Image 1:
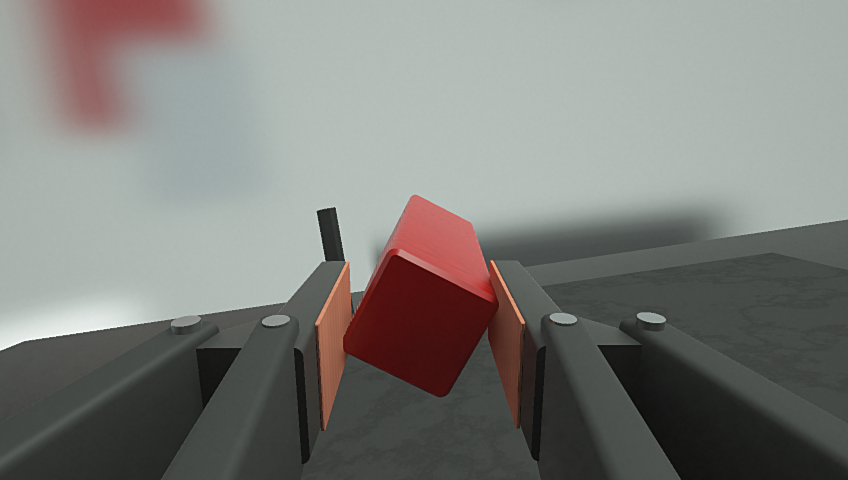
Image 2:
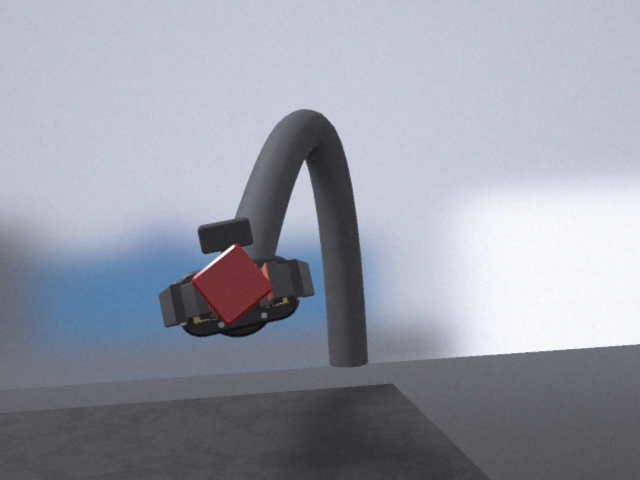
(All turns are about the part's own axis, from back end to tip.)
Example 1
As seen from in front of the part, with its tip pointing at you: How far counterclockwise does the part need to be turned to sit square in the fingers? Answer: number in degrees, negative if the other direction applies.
-27
